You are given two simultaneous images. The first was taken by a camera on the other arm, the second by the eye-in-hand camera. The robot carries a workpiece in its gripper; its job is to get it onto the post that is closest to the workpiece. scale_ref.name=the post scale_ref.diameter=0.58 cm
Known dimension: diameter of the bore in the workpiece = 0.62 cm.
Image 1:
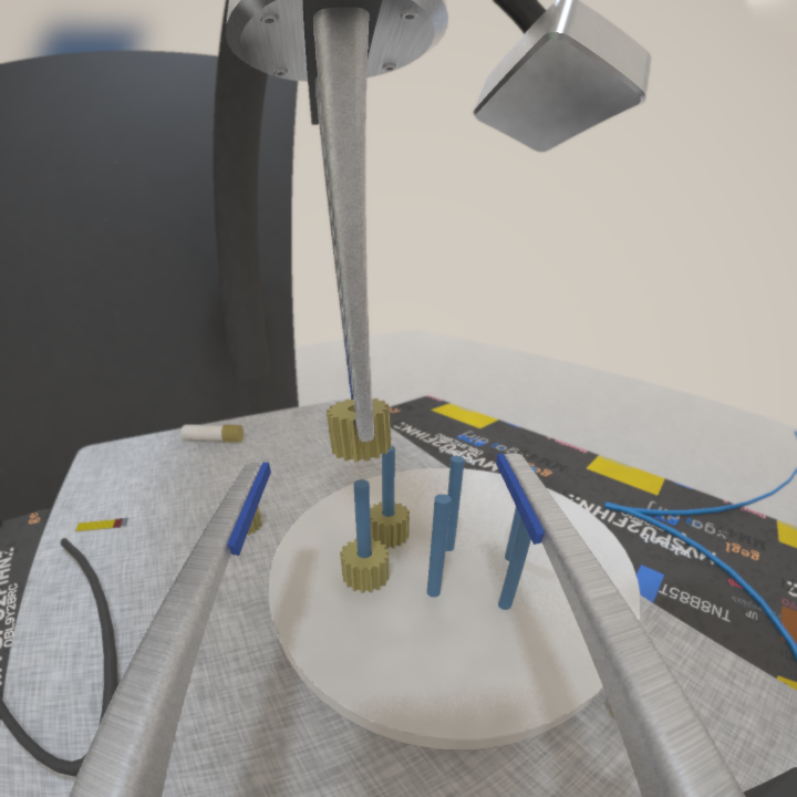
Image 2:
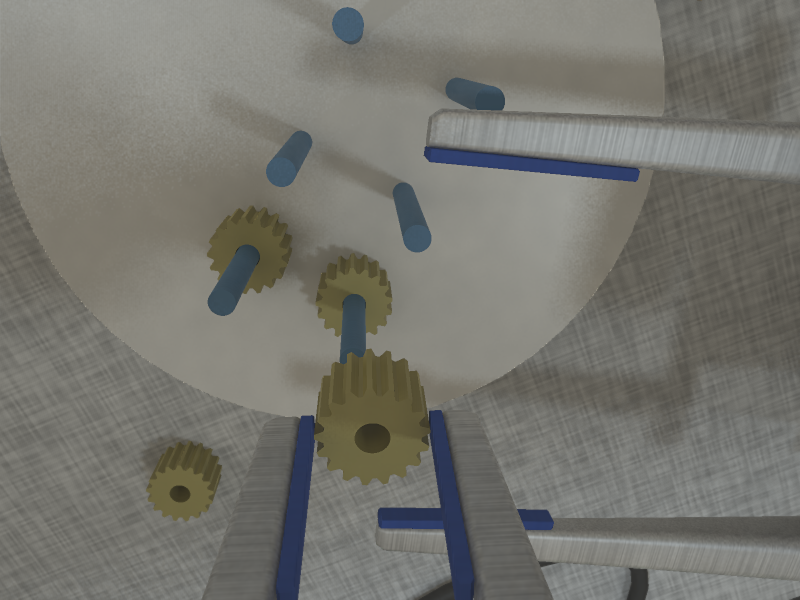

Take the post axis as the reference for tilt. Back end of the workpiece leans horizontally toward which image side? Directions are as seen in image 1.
Left
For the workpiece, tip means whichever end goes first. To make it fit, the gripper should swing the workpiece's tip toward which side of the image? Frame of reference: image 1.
Left
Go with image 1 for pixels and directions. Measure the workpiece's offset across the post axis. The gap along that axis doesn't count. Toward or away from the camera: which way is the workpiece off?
Toward the camera
